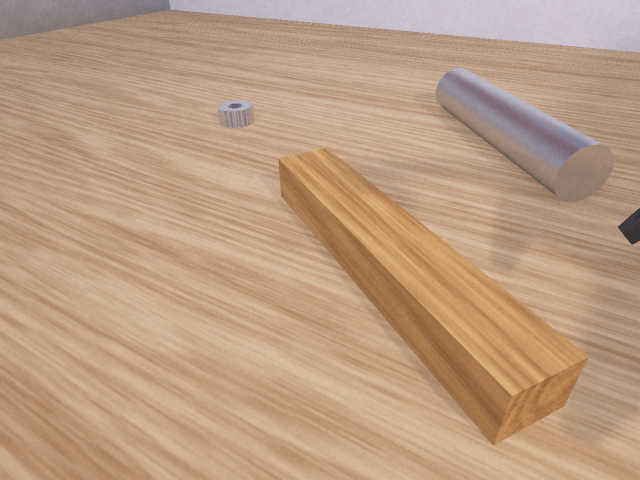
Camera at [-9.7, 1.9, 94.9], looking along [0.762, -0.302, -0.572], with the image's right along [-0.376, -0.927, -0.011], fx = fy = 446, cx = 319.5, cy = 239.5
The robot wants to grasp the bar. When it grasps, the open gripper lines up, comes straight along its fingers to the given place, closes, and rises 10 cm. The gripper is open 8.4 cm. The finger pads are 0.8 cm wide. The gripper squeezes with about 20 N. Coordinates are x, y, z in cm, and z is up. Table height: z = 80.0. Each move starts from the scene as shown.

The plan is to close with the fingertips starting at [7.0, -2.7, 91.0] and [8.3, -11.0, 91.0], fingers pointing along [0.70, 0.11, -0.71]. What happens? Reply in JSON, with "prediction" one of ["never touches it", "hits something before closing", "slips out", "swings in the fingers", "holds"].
{"prediction": "never touches it"}

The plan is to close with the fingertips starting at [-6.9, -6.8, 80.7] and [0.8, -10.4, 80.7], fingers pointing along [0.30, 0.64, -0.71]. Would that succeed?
No.

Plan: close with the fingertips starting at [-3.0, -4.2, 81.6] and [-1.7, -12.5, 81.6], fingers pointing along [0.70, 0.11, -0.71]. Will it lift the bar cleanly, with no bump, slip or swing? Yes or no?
Yes

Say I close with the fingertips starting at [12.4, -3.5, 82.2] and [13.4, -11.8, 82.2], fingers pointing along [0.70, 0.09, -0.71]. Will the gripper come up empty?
No

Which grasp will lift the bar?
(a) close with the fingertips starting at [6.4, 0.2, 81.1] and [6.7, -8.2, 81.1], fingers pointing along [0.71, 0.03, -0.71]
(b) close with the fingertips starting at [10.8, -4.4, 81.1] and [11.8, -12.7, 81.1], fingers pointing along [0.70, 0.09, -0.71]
(b)
